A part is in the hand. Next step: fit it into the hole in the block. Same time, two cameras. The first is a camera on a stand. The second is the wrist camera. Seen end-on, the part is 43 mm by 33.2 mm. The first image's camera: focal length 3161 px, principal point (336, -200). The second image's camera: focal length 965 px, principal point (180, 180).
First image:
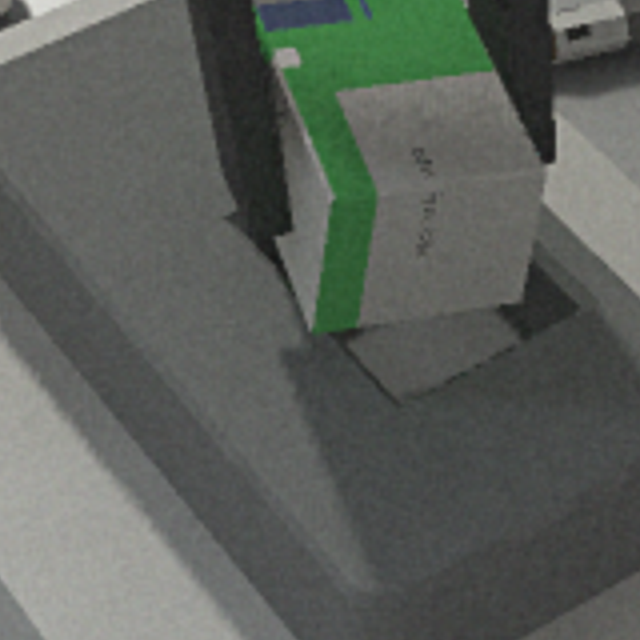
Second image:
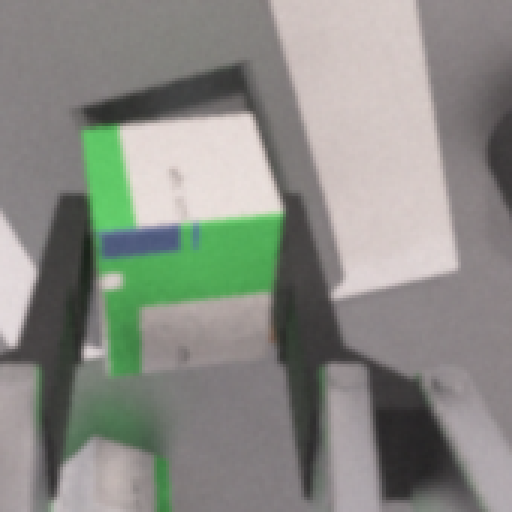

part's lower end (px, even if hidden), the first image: (373, 219)
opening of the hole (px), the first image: (409, 259)
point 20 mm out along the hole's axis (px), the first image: (411, 167)
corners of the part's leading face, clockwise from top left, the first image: (238, 140), (428, 114), (514, 302), (314, 333)
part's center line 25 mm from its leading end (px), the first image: (392, 101)
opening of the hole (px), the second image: (191, 169)
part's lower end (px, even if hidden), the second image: (167, 198)
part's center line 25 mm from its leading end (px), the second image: (186, 288)
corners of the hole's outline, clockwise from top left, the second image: (80, 115), (242, 69), (289, 218), (147, 254)
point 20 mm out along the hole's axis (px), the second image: (197, 234)
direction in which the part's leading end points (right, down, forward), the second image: [-0.16, -0.68, 0.72]
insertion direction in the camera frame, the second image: [-0.06, -0.67, 0.74]
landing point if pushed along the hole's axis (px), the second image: (165, 167)
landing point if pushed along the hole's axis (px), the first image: (373, 263)

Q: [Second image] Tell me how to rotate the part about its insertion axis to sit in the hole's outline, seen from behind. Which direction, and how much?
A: Counterclockwise, 17 degrees

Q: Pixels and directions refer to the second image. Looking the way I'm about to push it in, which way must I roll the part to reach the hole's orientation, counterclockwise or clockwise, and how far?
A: Counterclockwise, 17°.

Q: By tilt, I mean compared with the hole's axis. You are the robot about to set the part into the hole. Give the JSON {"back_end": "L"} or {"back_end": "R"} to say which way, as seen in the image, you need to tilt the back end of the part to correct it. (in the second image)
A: {"back_end": "L"}

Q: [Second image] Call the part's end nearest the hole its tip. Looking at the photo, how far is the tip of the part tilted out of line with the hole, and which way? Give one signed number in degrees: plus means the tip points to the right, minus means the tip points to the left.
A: -5°

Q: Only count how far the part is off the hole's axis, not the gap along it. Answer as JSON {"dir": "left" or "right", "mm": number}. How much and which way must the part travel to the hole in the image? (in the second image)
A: {"dir": "right", "mm": 5.6}

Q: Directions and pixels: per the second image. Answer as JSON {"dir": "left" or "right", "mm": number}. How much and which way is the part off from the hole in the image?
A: {"dir": "left", "mm": 5.6}

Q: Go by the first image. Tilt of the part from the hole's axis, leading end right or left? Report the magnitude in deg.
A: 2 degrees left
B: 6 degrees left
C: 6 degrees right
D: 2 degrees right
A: B

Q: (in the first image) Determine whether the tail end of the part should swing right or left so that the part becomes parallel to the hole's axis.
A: left
